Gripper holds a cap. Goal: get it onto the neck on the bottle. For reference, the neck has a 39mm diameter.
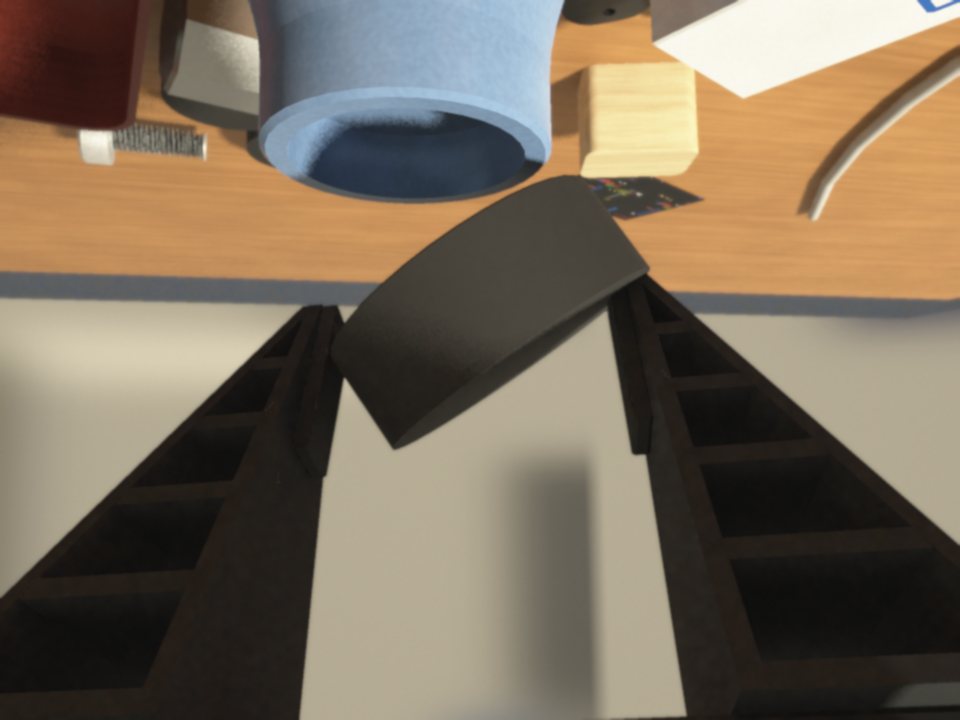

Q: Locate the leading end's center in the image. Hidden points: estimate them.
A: (460, 275)
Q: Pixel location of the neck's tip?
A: (408, 160)
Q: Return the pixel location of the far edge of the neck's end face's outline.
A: (412, 203)
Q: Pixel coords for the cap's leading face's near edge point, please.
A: (458, 223)
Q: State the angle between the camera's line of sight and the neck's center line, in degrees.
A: 69 degrees
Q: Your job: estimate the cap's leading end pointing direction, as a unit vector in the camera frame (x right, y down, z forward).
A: [-0.57, -0.81, 0.12]
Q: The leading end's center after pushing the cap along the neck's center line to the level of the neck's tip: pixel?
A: (458, 180)
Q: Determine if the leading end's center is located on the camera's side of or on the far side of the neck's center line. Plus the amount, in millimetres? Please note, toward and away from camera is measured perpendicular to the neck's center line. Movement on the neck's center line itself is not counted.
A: Far side, 7.6 mm
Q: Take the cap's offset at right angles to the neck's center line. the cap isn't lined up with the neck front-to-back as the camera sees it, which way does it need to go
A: forward, toward the camera
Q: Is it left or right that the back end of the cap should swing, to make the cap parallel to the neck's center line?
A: Left
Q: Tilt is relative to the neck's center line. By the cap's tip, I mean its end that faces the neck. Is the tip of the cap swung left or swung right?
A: It's swung left.
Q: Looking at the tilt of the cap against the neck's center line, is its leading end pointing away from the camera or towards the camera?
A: Away
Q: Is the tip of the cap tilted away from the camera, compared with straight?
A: Yes
